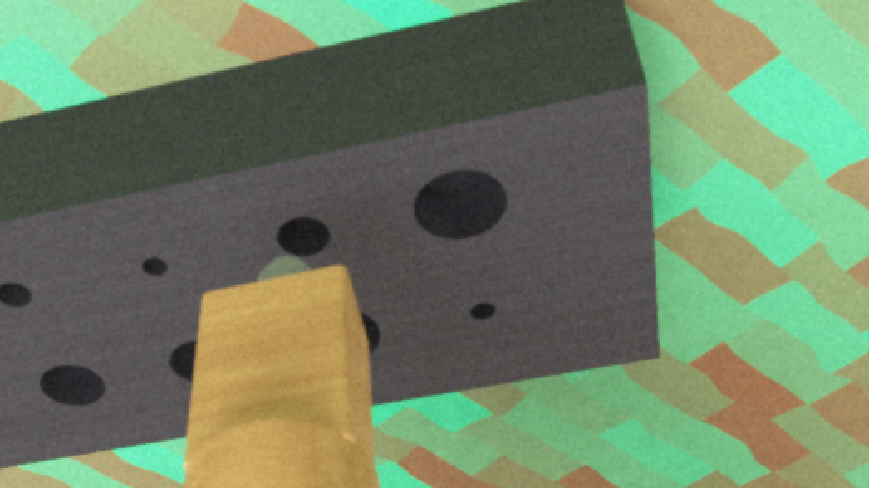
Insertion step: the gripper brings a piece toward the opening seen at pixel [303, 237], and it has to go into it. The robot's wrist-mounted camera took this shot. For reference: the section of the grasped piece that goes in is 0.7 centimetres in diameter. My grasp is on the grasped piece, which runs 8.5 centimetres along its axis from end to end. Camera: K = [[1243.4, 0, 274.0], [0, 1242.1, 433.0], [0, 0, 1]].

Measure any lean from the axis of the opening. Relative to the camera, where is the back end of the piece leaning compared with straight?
Toward the camera
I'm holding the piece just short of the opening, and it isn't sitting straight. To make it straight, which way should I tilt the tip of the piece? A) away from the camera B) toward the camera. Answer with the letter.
B
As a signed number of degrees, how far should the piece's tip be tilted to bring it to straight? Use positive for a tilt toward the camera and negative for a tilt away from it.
+10°
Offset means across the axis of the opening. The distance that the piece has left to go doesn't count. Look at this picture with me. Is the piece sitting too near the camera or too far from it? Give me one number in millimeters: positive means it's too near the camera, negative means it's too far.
+14.1 mm
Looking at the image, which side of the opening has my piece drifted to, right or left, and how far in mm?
Left, 2.0 mm
